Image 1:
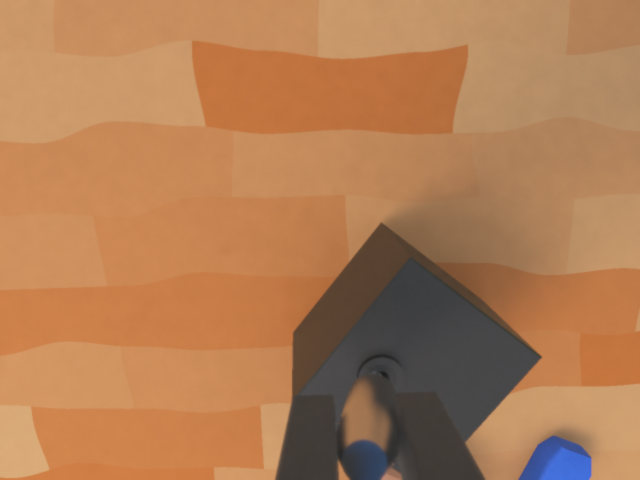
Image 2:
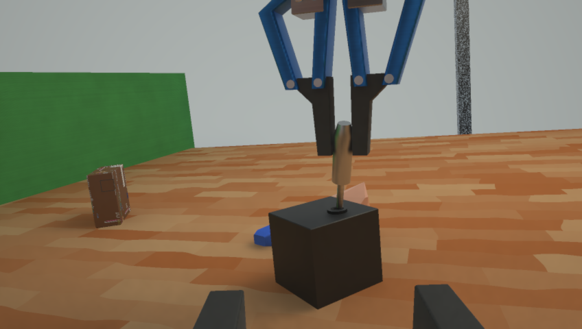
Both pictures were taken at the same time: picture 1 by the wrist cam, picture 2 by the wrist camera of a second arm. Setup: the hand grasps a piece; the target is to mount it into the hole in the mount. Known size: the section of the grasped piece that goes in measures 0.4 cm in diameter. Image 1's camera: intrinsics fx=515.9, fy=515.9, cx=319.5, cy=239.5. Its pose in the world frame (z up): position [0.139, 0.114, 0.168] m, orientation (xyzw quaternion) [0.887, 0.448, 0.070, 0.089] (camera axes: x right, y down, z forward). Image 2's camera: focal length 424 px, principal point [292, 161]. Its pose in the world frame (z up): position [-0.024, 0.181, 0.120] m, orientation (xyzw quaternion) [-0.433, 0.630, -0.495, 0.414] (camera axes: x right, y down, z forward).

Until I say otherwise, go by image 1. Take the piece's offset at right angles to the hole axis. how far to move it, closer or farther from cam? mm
farther, 1.2 mm

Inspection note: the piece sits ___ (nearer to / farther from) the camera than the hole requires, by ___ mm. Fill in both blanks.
Nearer to, 1.2 mm

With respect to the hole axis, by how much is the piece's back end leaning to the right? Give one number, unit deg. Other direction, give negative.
-6

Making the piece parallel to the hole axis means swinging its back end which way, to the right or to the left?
Right

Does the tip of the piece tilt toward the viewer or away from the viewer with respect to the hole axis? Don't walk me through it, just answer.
Away

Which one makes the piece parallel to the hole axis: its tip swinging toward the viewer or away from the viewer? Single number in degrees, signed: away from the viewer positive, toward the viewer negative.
-17
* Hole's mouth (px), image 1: [381, 379]
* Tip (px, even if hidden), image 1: [375, 378]
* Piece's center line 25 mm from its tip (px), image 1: [371, 407]
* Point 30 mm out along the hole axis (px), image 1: [405, 451]
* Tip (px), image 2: [339, 207]
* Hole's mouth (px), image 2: [337, 208]
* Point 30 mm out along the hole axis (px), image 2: [333, 158]
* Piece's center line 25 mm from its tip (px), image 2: [341, 169]
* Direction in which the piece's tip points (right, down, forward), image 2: [0.00, 0.90, 0.45]
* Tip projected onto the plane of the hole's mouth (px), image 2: [339, 208]
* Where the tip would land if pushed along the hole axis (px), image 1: [374, 376]

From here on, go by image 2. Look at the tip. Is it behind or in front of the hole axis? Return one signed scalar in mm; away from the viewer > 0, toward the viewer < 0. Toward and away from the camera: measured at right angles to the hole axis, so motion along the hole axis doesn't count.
-1.1

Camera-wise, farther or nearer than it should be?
Nearer
